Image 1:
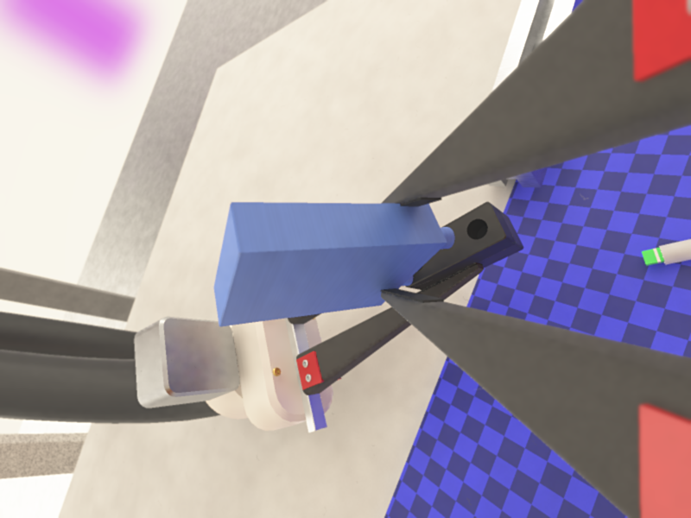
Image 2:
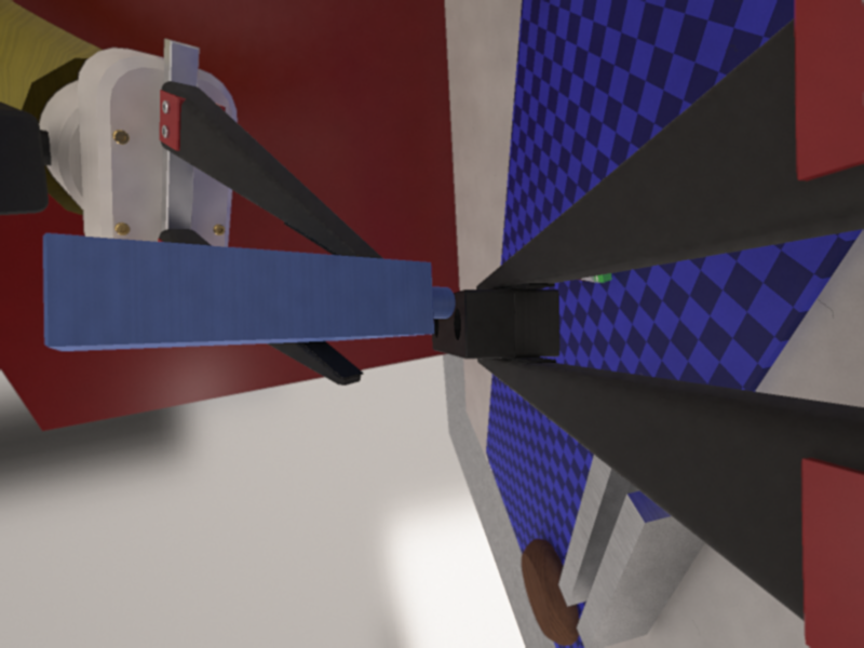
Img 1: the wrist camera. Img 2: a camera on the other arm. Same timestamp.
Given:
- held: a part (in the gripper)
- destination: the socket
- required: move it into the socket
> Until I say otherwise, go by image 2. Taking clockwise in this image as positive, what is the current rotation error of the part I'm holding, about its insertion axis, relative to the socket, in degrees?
-3°
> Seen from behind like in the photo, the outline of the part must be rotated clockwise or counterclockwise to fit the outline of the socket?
clockwise
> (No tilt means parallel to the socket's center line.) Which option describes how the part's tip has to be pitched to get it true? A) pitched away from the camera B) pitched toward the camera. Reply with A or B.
B
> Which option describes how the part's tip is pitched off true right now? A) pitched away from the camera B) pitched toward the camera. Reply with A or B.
A
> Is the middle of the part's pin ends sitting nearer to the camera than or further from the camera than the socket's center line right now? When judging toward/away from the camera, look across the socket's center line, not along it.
Nearer
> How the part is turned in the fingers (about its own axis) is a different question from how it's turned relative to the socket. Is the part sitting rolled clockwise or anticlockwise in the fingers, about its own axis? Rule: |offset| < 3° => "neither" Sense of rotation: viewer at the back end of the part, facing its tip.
Anticlockwise
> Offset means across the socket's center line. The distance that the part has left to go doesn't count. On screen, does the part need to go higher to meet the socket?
No
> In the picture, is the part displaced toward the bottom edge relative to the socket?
No
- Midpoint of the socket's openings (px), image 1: (444, 246)
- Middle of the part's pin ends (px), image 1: (427, 258)
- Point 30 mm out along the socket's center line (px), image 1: (407, 231)
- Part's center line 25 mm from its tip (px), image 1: (372, 262)
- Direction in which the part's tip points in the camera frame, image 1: [0.89, -0.06, 0.45]
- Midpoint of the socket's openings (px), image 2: (445, 324)
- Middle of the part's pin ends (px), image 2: (414, 307)
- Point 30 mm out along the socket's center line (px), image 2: (339, 326)
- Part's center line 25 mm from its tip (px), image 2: (328, 307)
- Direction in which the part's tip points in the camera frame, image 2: [0.81, -0.02, 0.59]
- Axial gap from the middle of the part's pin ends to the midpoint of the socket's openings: 1.0 cm
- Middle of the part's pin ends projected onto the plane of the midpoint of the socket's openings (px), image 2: (449, 307)
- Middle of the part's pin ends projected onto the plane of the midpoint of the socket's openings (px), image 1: (438, 262)
